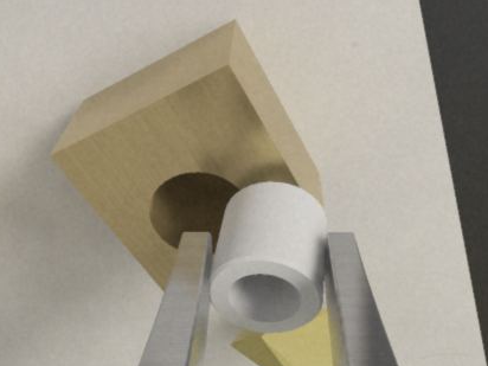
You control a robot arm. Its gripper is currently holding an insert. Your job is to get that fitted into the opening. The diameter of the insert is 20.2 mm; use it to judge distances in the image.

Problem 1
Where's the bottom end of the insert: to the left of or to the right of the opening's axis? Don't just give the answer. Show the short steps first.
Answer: Leading end at [275, 222], opening at [200, 215]
Gap along the axis ≈ 2.7 mm
Pushed straight in, it lands at [275, 214]
Its miss has a component of 74.8 px to the right
Scale that way ≈ 4.98 px/mm
Offset = 74.8 / 4.98 = 15.0 mm
Final answer: Right
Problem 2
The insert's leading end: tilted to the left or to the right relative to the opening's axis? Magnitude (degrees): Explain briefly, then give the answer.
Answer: Leading end at [275, 222]
10 mm back along its center line: [270, 258]
If it were straight, that would be at [275, 254]
The difference has a component of 5.0 px to the left
At about 5.42 px/mm, that's 5.0 / 5.42 = 0.9 mm
Its back end leans asin(0.9 / 10) = 5° that way, so its leading end points to the right
Final answer: Right, 5°
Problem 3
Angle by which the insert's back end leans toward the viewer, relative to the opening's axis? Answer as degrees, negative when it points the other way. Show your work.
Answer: Leading end at [275, 222]
10 mm back along its center line: [270, 258]
If it were straight, that would be at [275, 254]
The difference has a component of 5.0 px away from the viewer
At about 4.23 px/mm, that's 5.0 / 4.23 = 1.2 mm
Its back end leans asin(1.2 / 10) = 7° that way, so its leading end points toward the viewer
Final answer: -7
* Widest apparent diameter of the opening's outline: 102 px
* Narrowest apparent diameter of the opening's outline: 82 px
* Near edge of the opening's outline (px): [201, 172]
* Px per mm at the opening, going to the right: 5.0
